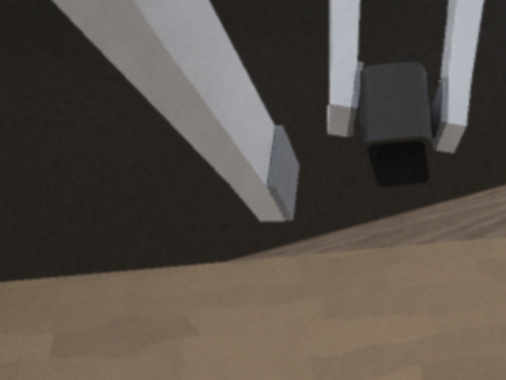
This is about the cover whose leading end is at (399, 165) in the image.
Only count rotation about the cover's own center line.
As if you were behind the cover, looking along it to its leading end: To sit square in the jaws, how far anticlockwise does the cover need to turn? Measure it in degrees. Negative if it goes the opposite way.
16.0
